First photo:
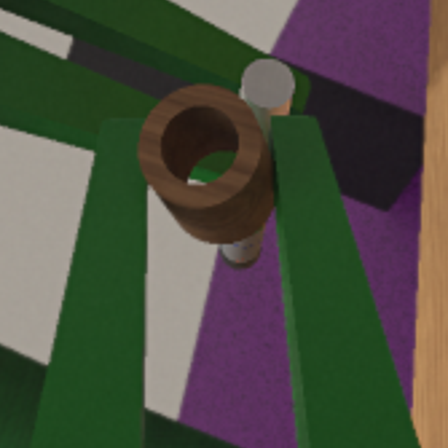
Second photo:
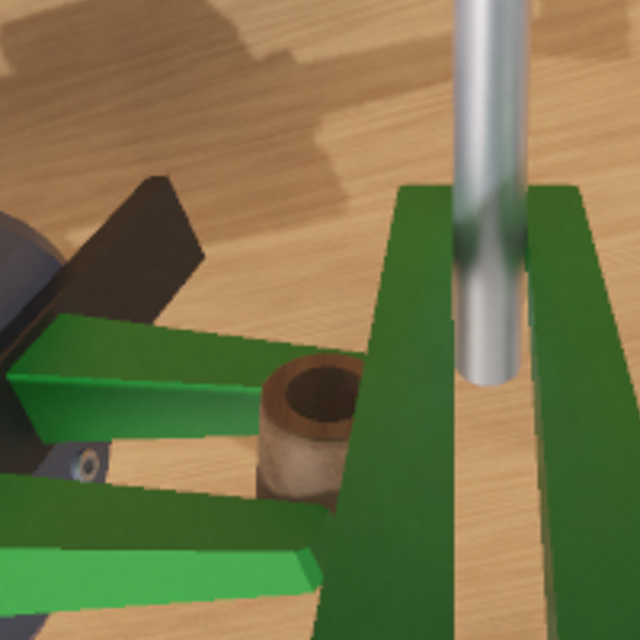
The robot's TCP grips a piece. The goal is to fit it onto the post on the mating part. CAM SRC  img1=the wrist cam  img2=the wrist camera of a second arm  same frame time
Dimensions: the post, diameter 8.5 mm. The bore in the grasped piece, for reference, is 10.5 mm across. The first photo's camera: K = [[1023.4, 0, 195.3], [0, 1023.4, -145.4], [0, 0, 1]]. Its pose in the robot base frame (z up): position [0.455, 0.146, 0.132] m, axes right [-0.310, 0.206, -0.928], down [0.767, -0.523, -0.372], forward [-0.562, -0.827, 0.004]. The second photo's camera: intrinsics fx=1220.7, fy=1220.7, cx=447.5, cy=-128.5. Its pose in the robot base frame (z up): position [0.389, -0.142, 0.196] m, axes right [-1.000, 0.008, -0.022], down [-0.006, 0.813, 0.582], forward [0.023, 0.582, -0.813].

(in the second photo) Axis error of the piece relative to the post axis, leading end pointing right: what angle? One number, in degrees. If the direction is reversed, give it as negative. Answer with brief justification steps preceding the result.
Leading end at (328, 393)
10 mm back along its center line: (323, 463)
If it were straight, that would be at (331, 452)
The difference has a component of 7.4 px left
At about 8.0 px/mm, that's 7.4 / 8.0 = 0.9 mm
Its tail end leans asin(0.9 / 10) = 5° that way, so its leading end points right
Final answer: 5
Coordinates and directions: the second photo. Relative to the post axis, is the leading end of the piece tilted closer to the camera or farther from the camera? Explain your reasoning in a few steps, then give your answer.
Leading end at (328, 393)
10 mm back along its center line: (323, 463)
If it were straight, that would be at (331, 452)
The difference has a component of 11.9 px closer to the camera
At about 6.73 px/mm, that's 11.9 / 6.73 = 1.8 mm
Its tail end leans asin(1.8 / 10) = 10° that way, so its leading end points farther from the camera
Final answer: Farther
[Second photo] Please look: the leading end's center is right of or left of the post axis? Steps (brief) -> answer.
Leading end at (328, 393), post at (487, 358)
Gap along the axis ≈ 4.3 mm
Pushed straight on, it lands at (326, 367)
Its miss has a component of 161.2 px left
Scale that way ≈ 8.21 px/mm
Offset = 161.2 / 8.21 = 19.6 mm
Final answer: Left
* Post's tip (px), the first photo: (268, 82)
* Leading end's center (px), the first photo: (222, 186)
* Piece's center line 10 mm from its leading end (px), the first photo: (210, 164)
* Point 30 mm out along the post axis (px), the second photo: (485, 529)
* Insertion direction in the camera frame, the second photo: [0.00, -0.91, -0.41]
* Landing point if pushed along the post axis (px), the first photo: (221, 196)
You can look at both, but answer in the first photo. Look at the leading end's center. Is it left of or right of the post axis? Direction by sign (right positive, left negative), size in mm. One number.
-4.6
